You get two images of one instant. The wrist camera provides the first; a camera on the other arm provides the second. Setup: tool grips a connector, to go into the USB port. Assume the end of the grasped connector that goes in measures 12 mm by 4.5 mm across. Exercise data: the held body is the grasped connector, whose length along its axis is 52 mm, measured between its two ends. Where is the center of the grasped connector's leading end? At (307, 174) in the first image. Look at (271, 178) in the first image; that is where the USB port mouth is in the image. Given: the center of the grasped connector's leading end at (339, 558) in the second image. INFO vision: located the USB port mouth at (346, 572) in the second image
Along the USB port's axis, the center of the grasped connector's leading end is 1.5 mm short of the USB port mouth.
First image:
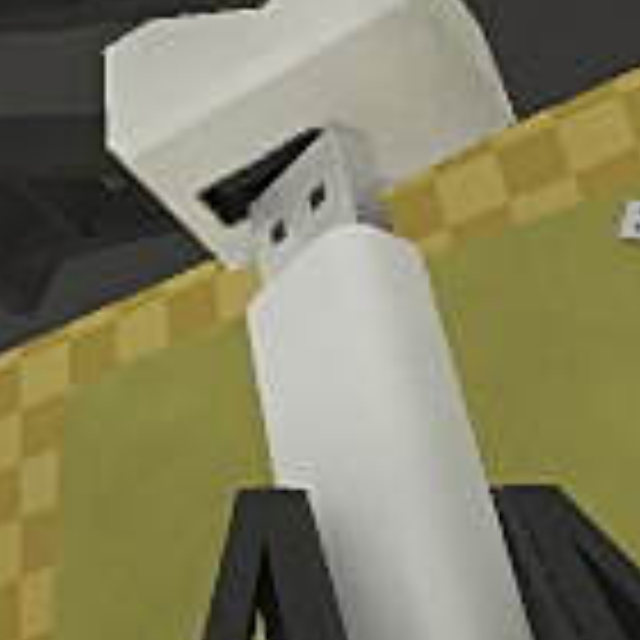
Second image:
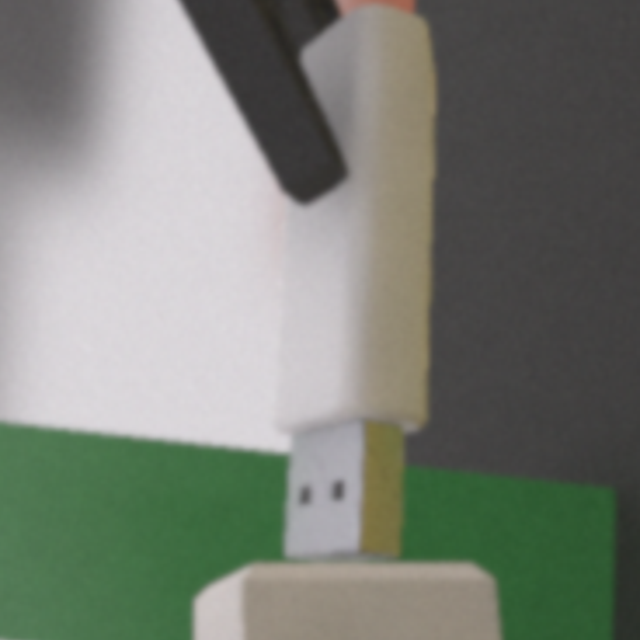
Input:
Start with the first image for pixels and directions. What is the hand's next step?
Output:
Swing the connector's rear end 6° towards the camera, pivoting on its tip. Roll it 20° clockwise, as seen from its rear end. Shift the connector 3 mm left and 1 mm away from the camera. Then slide it straight in.

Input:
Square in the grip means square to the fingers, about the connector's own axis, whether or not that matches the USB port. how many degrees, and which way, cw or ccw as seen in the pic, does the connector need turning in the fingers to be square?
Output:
32° ccw

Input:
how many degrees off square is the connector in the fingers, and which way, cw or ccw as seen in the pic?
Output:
32° cw
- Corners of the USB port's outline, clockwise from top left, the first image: (197, 194), (316, 128), (345, 162), (228, 226)
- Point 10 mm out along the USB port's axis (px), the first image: (285, 257)
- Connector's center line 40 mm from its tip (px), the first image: (404, 603)
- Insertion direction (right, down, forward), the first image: [-0.05, -0.62, 0.79]
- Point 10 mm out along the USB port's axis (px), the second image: (339, 459)
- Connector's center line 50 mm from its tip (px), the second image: (361, 63)
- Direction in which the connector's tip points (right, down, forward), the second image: [-0.10, 0.97, -0.23]
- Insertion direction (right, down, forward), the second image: [0.01, 0.97, -0.26]
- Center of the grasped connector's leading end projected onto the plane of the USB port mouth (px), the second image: (340, 575)
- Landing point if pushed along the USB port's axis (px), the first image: (304, 163)

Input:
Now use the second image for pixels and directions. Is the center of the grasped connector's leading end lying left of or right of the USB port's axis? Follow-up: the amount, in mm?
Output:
Left, 1 mm
